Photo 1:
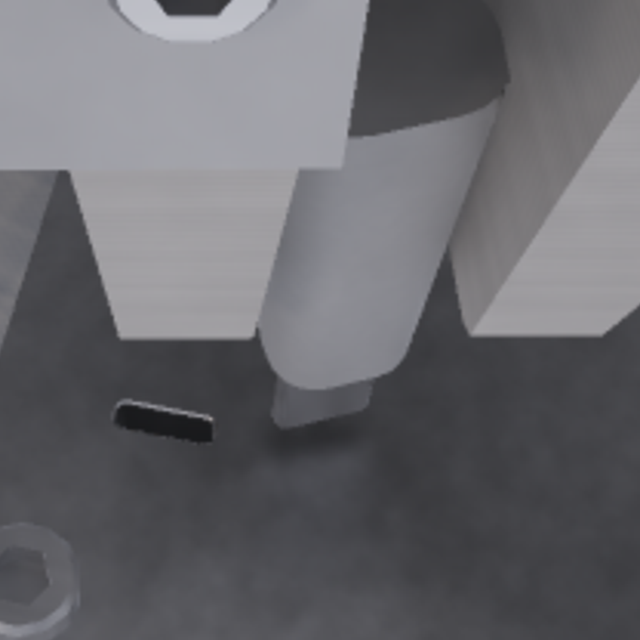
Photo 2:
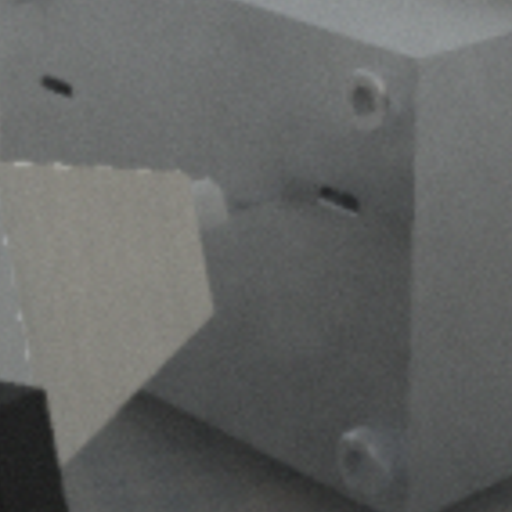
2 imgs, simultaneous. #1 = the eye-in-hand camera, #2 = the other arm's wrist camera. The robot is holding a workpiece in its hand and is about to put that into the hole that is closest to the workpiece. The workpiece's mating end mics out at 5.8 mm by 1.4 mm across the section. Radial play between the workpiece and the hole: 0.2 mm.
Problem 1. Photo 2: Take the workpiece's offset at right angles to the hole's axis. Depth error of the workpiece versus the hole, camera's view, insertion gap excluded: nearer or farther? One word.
farther
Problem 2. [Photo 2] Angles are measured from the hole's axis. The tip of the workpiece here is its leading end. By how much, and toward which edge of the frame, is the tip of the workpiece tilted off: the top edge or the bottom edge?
3° toward the bottom edge
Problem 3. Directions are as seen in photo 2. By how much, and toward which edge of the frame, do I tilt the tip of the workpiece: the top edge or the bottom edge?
3° toward the top edge
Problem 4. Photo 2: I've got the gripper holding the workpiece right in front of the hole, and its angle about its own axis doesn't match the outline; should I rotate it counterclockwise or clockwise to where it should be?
Rotate it 27° clockwise.
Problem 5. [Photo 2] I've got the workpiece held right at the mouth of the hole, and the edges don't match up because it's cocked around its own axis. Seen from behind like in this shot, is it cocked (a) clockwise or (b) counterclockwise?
b
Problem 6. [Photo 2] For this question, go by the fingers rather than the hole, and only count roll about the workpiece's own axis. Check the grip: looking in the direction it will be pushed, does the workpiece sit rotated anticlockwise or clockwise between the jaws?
It sits rotated anticlockwise between the jaws.
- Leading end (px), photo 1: (320, 409)
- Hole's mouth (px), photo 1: (164, 422)
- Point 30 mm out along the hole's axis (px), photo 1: (176, 84)
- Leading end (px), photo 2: (265, 195)
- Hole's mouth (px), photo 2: (337, 199)
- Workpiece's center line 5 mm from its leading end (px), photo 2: (230, 204)
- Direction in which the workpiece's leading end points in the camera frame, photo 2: [0.70, -0.07, 0.71]
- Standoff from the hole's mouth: 1.9 mm
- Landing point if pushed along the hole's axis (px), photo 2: (279, 191)
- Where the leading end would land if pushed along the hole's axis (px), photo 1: (317, 426)
